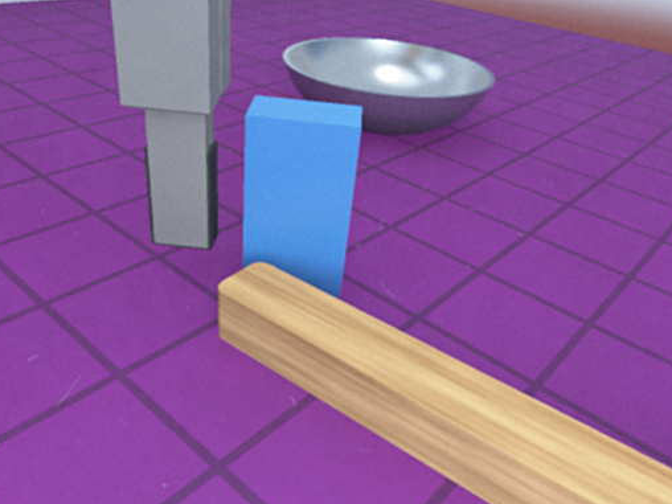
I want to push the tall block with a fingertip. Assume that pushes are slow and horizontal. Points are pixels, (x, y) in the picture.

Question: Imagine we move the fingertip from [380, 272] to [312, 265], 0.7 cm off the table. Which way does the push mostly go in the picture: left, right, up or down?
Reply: left

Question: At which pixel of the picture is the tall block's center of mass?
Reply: [299, 201]

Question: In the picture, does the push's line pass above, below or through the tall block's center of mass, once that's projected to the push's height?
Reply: Through it

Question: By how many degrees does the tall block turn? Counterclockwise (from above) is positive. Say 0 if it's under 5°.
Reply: 0
